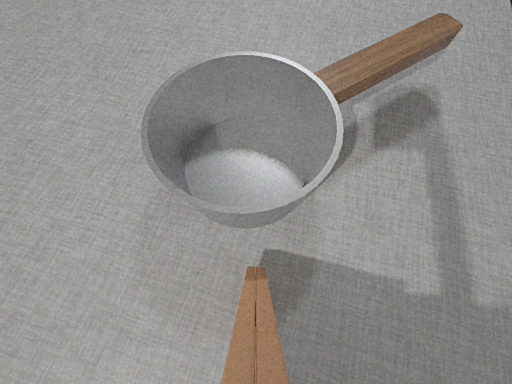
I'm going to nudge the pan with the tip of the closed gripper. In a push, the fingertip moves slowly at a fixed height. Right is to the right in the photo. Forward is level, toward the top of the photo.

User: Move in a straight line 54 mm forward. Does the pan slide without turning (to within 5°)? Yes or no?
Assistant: Yes

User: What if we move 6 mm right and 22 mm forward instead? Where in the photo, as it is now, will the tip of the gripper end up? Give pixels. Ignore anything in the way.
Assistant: (265, 237)

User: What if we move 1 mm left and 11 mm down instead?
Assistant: (254, 275)
